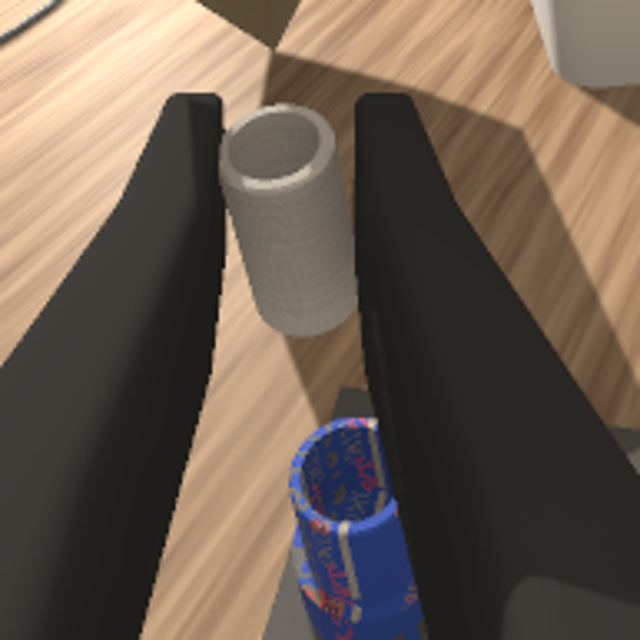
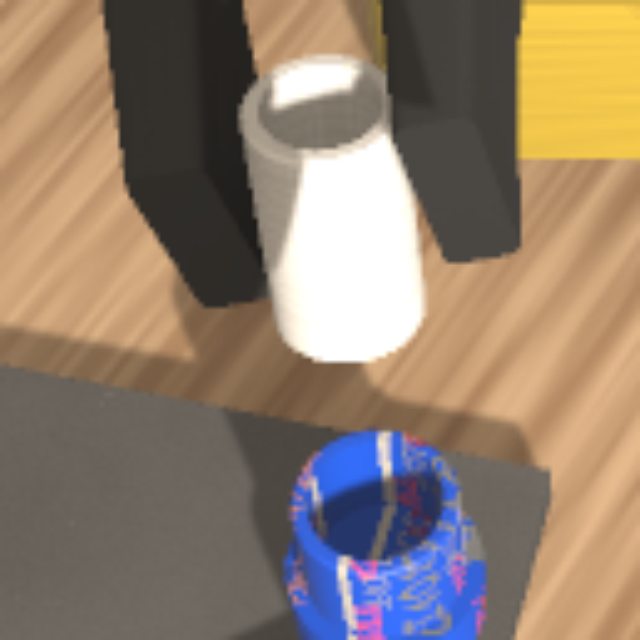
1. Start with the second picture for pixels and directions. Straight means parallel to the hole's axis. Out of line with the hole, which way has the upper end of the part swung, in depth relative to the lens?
Away from the lens

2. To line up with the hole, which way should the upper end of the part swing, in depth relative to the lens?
Toward the lens

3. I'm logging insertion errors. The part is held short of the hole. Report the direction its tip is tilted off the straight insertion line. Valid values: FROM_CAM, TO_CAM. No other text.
TO_CAM
